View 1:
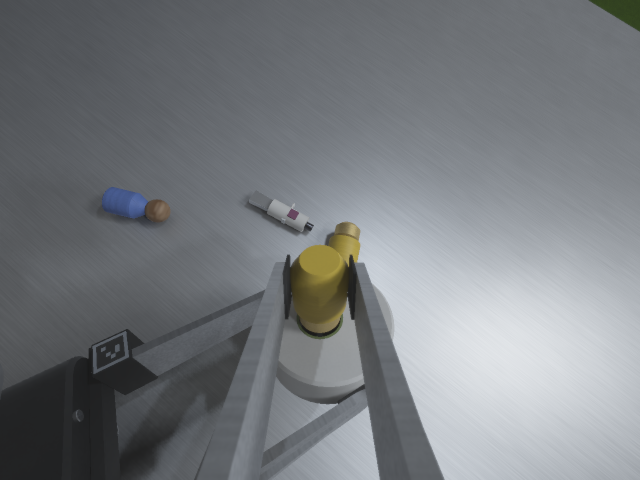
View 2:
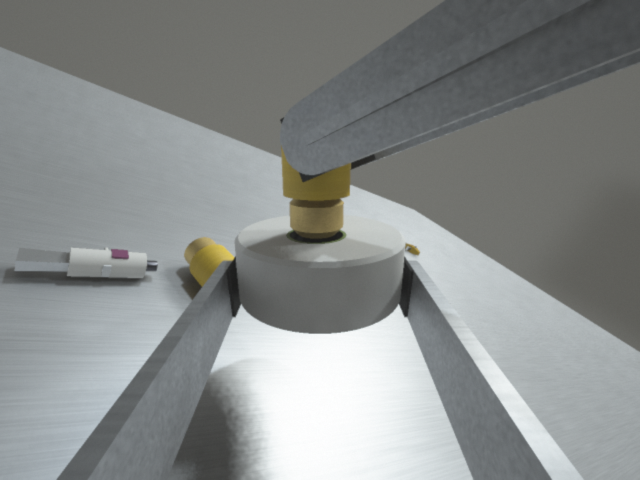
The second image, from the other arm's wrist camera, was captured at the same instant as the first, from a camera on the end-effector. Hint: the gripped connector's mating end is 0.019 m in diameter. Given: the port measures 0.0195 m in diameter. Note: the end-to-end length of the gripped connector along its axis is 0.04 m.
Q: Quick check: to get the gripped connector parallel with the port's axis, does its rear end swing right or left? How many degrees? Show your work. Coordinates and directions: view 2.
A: Leading end at (316, 232)
10 mm back along its center line: (316, 205)
If it were straight, that would be at (316, 205)
The difference has a component of 0.0 px left
At about 2.86 px/mm, that's 0.0 / 2.86 = 0.0 mm
Its rear end leans asin(0.0 / 10) = 0° that way
Final answer: 0°
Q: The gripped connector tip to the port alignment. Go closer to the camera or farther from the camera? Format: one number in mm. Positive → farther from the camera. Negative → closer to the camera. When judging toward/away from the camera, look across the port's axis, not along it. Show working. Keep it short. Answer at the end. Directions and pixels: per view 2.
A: View 2: leading end at (316, 232), port at (316, 234)
View 1: leading end at (319, 316), port at (319, 317)
Let g be the gap along the axis, d the offset away from view 2's camera, and s the offset to the right in view 2
s ≈ 0.1 mm
In view 2 it looks 0.6 mm out along the axis: 0.96 g + 0.29 d = 0.6
In view 1 it looks 0.0 mm across the axis (right is positive): 0.87 d + 0.5 s = 0.0
Solving: g = 0.6 mm, d = -0.1 mm
Final answer: 0.1
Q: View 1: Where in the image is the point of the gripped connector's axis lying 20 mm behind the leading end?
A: (319, 291)
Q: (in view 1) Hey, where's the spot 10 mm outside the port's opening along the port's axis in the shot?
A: (319, 305)
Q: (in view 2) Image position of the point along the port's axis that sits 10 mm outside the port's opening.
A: (316, 207)
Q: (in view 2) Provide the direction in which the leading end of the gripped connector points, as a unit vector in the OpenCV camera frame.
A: [0.00, 0.95, 0.31]
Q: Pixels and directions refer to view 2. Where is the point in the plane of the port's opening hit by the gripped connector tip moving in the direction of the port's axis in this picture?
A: (316, 234)
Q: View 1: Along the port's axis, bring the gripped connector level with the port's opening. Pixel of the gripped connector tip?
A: (319, 317)
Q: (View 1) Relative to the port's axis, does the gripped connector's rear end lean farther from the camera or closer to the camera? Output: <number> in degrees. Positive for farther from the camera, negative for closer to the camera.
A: 0
